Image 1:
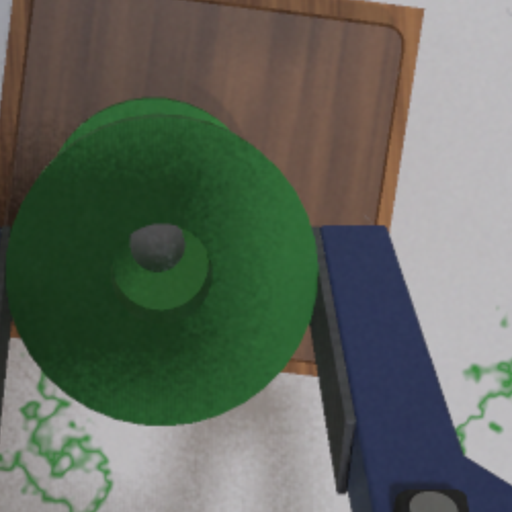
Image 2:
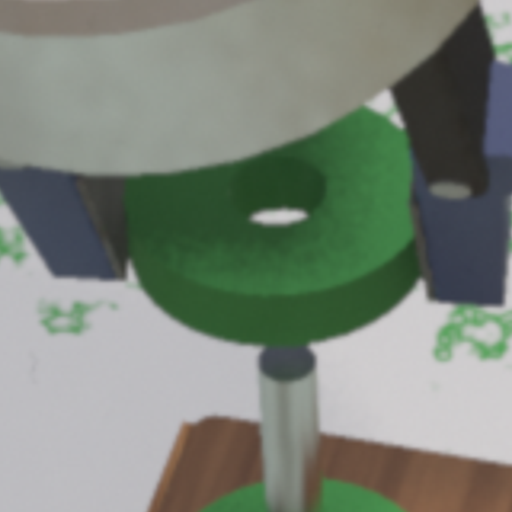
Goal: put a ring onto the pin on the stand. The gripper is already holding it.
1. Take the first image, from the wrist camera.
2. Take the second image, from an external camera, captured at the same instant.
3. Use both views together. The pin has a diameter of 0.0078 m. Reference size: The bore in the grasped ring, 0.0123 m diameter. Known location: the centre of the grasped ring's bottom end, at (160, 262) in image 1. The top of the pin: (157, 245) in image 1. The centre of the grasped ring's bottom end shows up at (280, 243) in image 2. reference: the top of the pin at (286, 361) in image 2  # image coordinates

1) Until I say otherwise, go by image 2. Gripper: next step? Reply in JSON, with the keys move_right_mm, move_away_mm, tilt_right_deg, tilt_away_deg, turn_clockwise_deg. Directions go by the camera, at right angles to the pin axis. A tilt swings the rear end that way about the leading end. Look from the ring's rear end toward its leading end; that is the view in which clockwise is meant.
{"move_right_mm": -0.1, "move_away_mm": -0.7, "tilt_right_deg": 0, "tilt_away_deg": 0, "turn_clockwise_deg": 0}
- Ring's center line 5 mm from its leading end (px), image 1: (161, 268)
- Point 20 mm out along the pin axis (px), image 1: (160, 267)
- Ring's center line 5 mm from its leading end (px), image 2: (279, 213)
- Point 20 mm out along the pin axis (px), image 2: (280, 247)
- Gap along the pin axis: 20.1 mm
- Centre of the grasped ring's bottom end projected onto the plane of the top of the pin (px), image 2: (287, 357)
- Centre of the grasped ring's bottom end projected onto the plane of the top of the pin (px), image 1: (157, 240)
